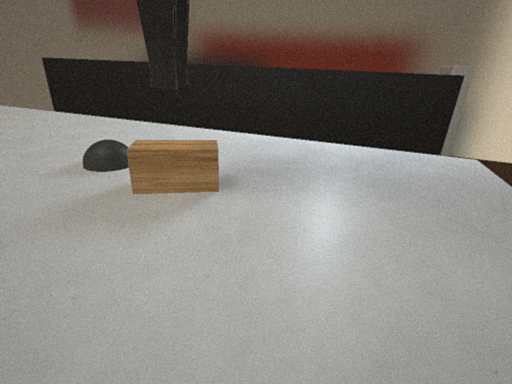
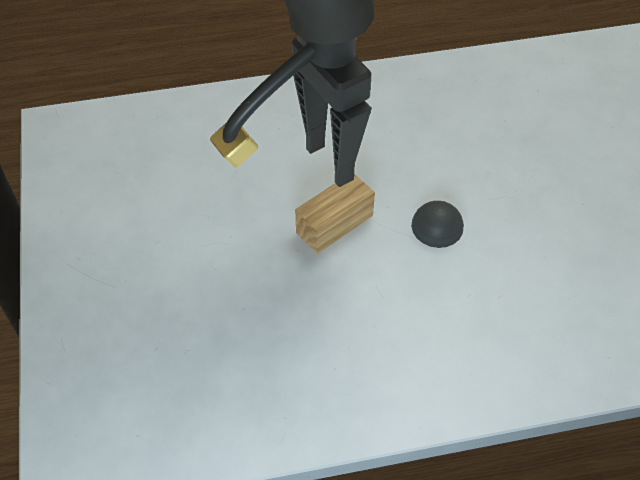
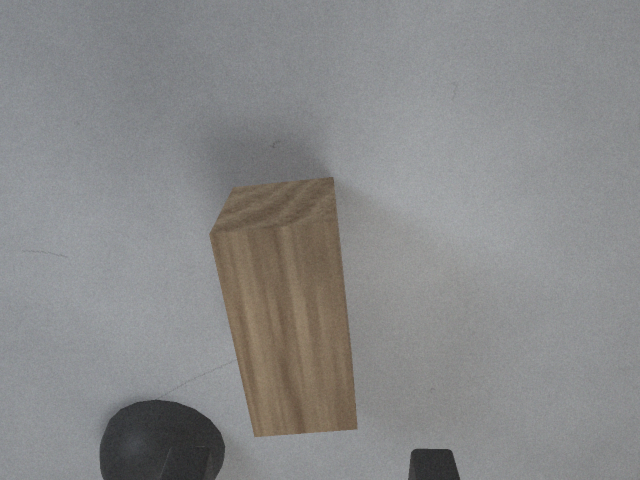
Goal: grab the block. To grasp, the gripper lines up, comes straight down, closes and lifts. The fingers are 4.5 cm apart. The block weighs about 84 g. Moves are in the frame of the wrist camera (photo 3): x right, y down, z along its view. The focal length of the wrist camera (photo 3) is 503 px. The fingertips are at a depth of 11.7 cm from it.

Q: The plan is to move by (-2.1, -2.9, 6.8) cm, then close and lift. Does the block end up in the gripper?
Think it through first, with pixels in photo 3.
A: Open fingertips: (197, 309) and (319, 310)
Their height above the table: 2.6 cm
Way in: a finger hits the block at (320, 360).
Answer: No.

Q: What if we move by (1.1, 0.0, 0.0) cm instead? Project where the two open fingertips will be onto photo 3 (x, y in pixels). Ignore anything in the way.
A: (262, 476) and (455, 477)

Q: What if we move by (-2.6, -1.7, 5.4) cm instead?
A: (171, 350) and (302, 351)
